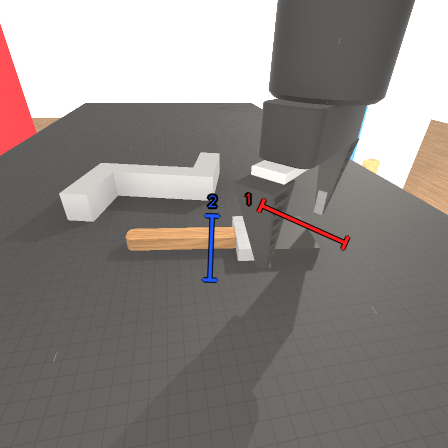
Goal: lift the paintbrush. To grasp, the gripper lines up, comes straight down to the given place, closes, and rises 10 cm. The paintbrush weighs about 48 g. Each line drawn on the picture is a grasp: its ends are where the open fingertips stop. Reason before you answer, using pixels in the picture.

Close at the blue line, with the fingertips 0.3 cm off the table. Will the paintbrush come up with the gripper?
Open fingertips: (212, 215) and (209, 280)
Way in: clear.
The fingers overlap it by 0.9 cm from their tips.
Width at the pads: 1.8 cm
Once gripped, the pads press on it about 5° from head-on.
Weight: about 48 g
Center of mass: (240, 237), 2.7 cm horizontally from the middle of where it's gripped
The pads can hold that.
Answer: Yes.
